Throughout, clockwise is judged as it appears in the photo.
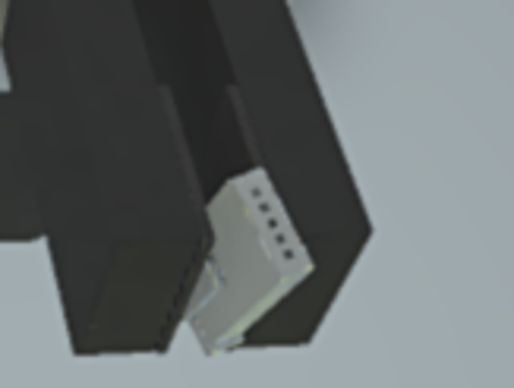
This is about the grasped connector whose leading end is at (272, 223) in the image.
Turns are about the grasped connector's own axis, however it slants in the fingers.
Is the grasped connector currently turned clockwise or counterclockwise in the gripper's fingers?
counterclockwise
